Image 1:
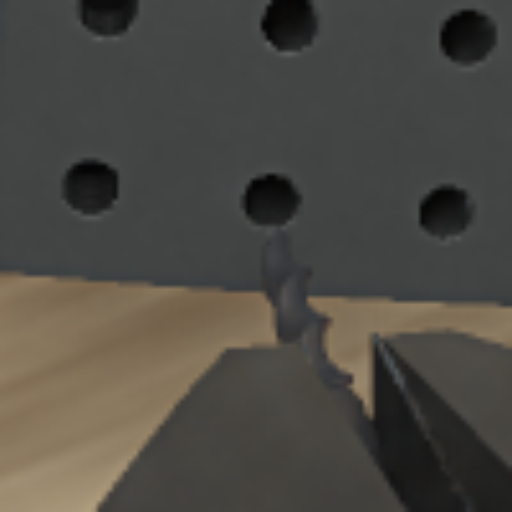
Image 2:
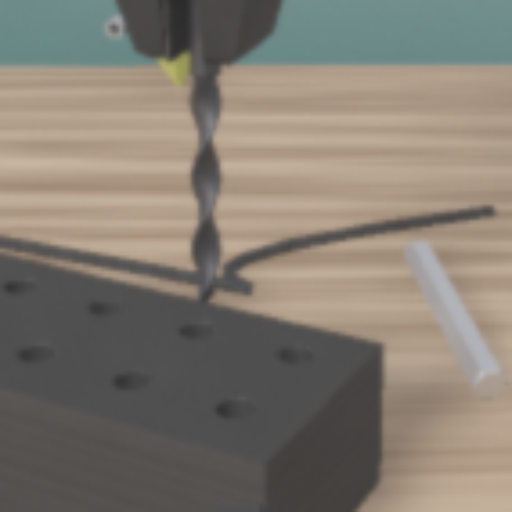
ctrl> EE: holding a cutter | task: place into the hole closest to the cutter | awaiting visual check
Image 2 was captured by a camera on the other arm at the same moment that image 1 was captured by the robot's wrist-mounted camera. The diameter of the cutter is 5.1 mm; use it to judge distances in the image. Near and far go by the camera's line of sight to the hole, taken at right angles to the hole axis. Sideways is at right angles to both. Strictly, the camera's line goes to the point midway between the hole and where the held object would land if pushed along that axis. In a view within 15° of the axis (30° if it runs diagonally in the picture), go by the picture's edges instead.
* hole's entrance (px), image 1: (271, 202)
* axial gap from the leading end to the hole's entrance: 4 mm
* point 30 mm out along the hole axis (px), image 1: (311, 294)
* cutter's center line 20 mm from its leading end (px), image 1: (303, 325)
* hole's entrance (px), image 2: (197, 329)
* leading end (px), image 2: (206, 296)
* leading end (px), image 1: (278, 252)
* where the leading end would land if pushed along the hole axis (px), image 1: (273, 240)
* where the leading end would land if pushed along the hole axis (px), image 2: (206, 319)
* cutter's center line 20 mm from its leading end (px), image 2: (205, 184)
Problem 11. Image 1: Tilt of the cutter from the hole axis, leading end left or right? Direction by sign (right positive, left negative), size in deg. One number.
1
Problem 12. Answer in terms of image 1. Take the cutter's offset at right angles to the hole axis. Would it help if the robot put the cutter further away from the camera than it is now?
No
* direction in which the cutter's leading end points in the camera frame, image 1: [0.00, -0.14, 0.99]
